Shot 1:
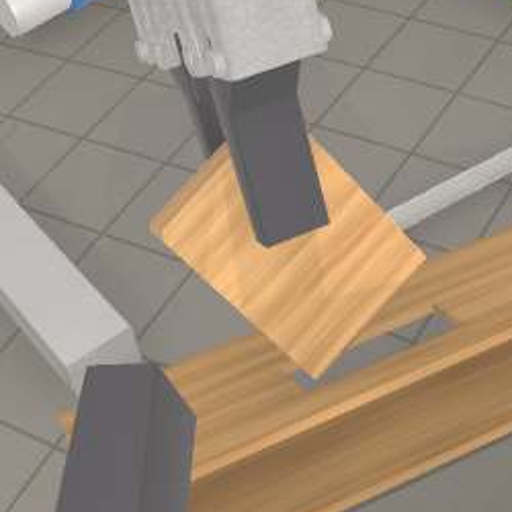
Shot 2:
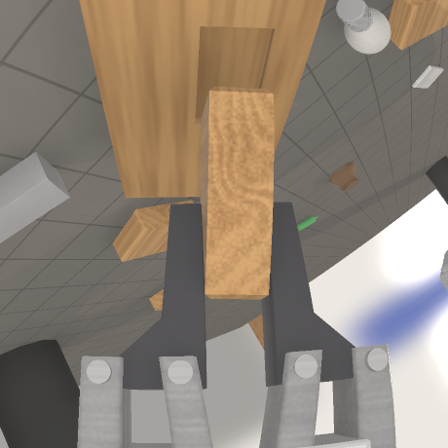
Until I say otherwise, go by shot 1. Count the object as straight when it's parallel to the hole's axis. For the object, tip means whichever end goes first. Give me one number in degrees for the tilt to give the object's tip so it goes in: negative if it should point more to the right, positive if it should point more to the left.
+27°
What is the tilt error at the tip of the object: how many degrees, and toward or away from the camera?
6° away from the camera
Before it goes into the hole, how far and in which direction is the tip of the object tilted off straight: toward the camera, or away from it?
6° away from the camera
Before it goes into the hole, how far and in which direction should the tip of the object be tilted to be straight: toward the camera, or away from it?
6° toward the camera
